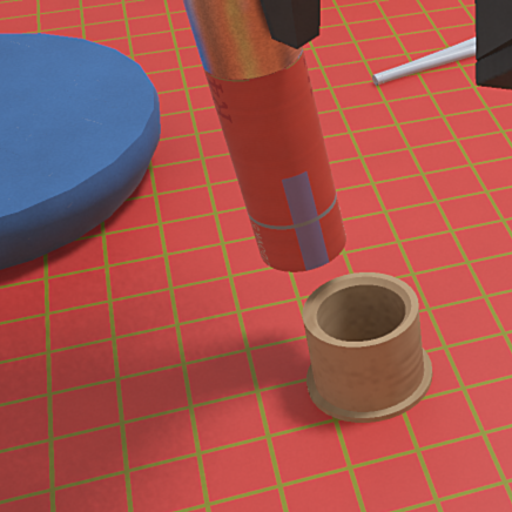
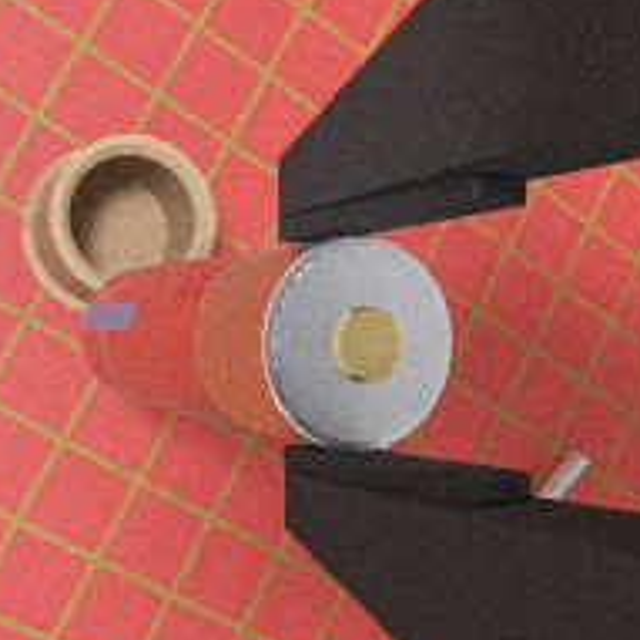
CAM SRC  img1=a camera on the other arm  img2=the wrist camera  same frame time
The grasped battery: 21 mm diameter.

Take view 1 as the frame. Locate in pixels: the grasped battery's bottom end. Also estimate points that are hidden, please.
[303, 245]

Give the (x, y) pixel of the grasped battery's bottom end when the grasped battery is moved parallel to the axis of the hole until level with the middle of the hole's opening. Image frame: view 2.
[134, 335]

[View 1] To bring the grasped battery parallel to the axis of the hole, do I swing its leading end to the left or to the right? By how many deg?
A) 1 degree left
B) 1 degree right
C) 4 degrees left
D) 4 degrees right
C

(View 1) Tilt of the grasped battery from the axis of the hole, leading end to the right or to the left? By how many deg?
4 degrees right

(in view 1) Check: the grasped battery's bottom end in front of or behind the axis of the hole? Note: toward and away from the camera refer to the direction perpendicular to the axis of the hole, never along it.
behind

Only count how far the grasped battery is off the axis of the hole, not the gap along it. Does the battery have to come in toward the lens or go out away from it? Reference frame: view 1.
in

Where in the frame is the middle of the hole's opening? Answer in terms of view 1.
[360, 308]

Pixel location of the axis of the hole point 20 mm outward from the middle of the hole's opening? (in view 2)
[166, 201]

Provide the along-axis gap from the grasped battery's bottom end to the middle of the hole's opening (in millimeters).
9.0

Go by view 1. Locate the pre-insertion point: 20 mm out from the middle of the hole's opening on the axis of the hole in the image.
[351, 241]

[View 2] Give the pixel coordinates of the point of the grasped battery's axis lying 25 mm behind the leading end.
[202, 337]

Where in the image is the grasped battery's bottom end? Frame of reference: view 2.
[147, 334]

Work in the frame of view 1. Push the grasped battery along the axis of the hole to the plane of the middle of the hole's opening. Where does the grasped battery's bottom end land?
[308, 274]

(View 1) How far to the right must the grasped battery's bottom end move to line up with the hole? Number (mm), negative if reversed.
11.1

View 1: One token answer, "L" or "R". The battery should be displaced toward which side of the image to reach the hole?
R

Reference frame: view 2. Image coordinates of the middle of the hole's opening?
[135, 217]

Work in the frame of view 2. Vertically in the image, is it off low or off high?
Low

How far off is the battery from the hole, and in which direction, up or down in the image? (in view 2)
19.4 mm down
